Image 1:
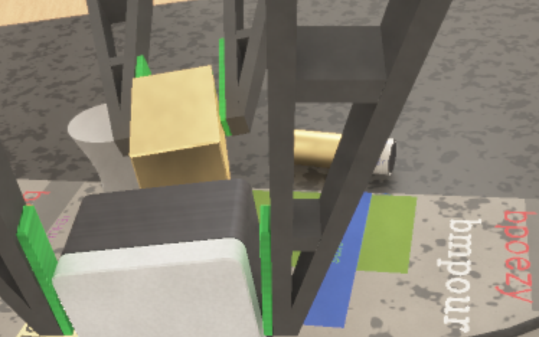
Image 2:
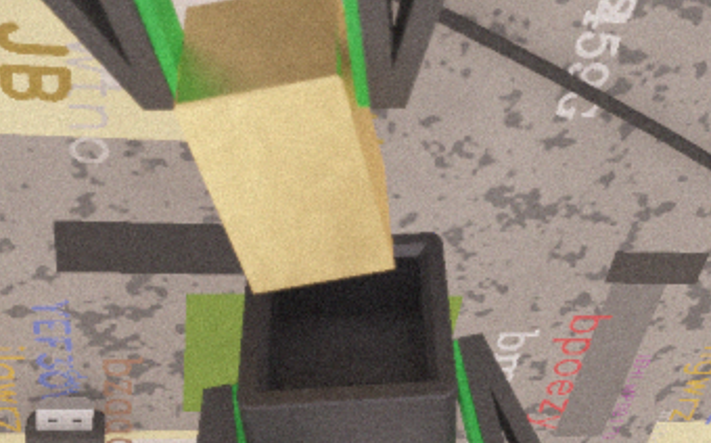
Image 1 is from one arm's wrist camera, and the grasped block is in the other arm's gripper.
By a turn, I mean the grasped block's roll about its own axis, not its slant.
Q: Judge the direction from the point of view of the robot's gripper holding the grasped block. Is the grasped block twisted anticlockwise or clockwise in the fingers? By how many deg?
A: Anticlockwise, 6.0°
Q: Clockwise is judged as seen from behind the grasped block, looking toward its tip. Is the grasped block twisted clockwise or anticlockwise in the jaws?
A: Anticlockwise
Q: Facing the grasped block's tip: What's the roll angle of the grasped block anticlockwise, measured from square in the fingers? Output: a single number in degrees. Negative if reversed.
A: -6.0
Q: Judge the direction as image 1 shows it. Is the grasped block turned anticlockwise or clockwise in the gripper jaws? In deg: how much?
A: Clockwise, 6.0°
